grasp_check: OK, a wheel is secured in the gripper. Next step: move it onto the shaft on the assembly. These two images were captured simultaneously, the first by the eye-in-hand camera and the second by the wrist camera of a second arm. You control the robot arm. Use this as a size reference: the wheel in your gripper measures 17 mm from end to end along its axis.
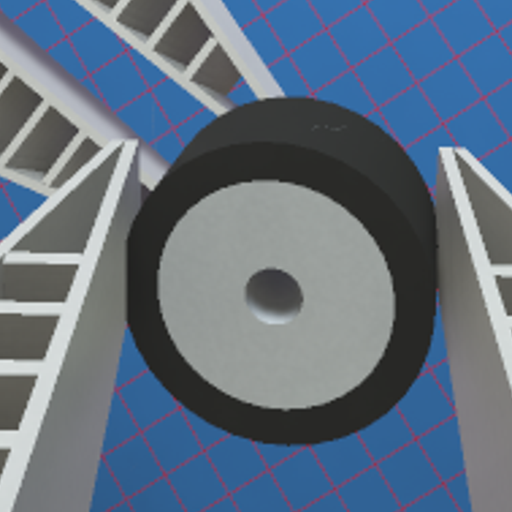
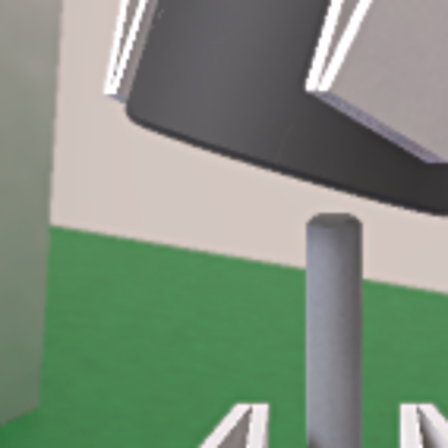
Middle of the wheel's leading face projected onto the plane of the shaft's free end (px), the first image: [300, 224]
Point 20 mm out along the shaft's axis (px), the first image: [275, 289]
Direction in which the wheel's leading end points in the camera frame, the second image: [-0.29, 0.96, 0.02]
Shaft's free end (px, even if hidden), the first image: [289, 260]
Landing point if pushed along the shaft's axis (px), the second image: [290, 219]
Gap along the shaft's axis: 0.53 cm
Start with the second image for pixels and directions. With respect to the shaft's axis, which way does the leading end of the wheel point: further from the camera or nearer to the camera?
Nearer
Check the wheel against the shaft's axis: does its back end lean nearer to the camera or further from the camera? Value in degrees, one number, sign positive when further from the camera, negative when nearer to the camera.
6
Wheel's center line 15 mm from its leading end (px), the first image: [276, 288]
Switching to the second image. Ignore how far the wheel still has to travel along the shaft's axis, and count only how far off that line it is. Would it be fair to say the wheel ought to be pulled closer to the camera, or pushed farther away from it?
pushed
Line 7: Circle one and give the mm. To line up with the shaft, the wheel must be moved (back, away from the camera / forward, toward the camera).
Back, away from the camera, 1.5 mm
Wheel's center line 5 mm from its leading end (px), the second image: [304, 120]
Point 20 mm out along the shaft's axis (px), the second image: [334, 20]
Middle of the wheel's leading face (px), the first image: [298, 230]
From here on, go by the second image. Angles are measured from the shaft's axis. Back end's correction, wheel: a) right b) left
b
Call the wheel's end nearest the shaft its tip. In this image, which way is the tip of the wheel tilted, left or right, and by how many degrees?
Left, 17 degrees
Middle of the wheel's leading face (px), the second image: [290, 167]
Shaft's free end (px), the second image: [334, 216]
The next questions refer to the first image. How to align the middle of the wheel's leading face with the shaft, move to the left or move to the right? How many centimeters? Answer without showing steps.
Left, 0.14 cm
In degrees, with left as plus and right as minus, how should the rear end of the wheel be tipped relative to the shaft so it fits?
-5°
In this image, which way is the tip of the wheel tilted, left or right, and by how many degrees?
Right, 5 degrees
